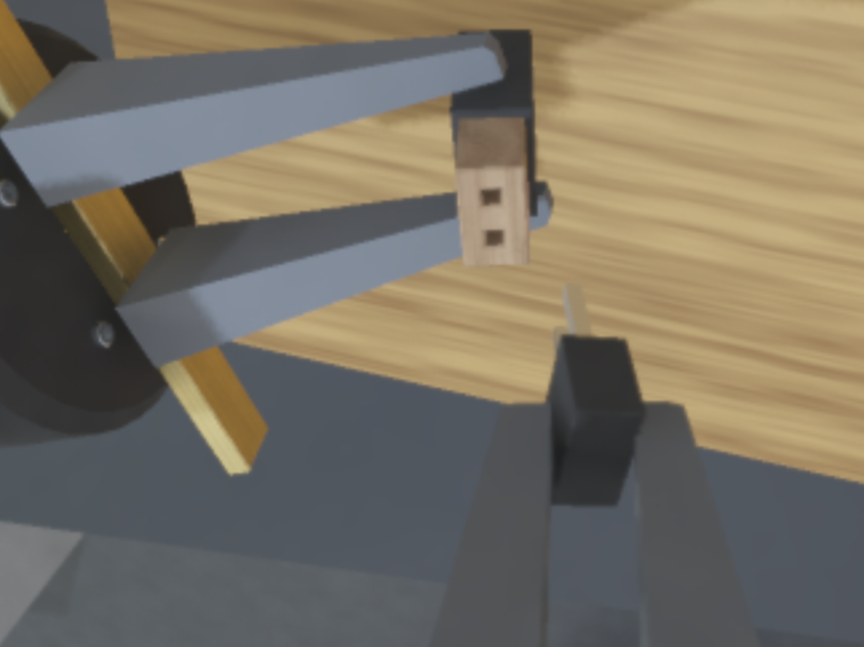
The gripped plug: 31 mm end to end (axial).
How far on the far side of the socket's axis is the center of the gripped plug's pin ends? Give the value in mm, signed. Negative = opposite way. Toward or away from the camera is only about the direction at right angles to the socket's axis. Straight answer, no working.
2
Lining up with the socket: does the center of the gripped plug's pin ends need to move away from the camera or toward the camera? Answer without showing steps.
toward
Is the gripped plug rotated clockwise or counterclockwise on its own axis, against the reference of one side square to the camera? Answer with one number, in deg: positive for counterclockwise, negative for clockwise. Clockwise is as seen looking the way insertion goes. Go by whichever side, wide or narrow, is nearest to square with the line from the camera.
-20
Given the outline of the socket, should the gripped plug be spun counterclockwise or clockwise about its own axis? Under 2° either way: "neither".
counterclockwise
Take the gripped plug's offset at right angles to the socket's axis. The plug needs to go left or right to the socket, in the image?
Left
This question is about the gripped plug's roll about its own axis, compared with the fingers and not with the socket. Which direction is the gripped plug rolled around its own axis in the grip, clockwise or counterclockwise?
clockwise
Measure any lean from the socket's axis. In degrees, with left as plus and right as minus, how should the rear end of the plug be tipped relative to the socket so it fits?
+5°
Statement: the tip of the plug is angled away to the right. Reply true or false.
false
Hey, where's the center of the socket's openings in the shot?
(493, 219)
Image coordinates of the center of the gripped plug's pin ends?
(566, 311)
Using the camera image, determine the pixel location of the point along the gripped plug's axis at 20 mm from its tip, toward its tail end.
(585, 403)
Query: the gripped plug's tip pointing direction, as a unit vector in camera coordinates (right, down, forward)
[-0.14, -0.61, 0.78]
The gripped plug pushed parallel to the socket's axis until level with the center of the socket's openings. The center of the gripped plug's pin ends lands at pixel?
(561, 226)
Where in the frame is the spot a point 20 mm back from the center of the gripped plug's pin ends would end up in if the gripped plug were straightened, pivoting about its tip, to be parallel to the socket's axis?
(571, 404)
